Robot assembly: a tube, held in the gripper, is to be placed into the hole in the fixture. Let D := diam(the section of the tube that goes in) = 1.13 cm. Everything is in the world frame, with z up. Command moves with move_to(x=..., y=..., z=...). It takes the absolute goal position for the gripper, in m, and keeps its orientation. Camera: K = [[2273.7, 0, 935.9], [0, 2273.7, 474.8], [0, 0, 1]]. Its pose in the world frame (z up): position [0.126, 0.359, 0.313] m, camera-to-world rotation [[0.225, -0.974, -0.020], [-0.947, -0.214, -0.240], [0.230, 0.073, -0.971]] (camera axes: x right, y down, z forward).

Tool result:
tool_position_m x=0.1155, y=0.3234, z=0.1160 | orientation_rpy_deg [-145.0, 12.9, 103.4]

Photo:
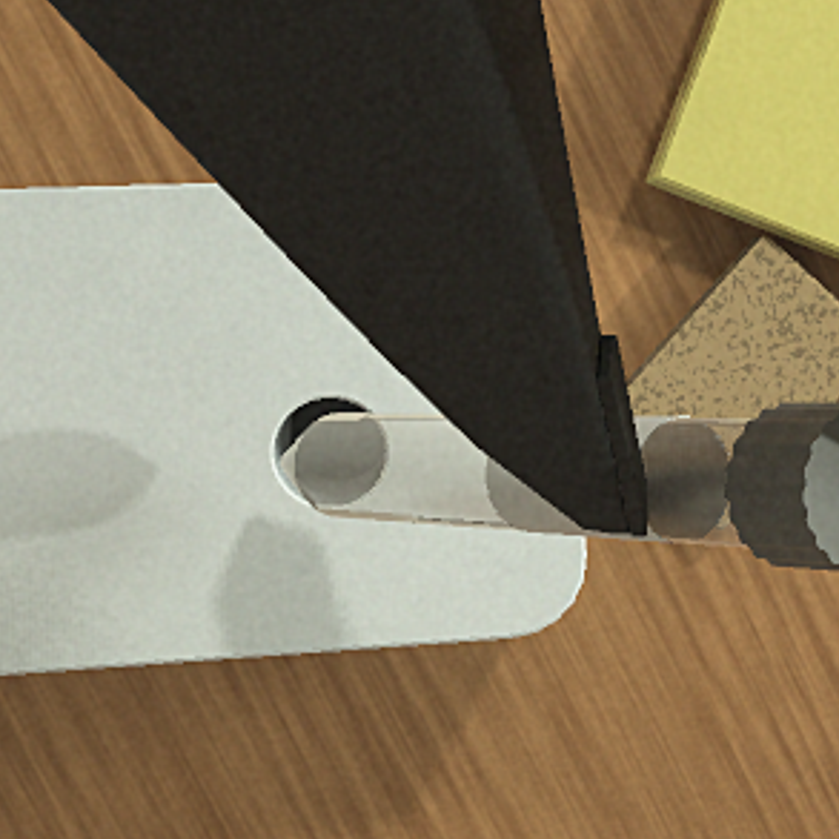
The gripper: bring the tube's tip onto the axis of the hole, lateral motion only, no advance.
move_to(x=0.1168, y=0.3199, z=0.1160)

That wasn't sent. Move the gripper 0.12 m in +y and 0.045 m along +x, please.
move_to(x=0.1605, y=0.4434, z=0.1160)
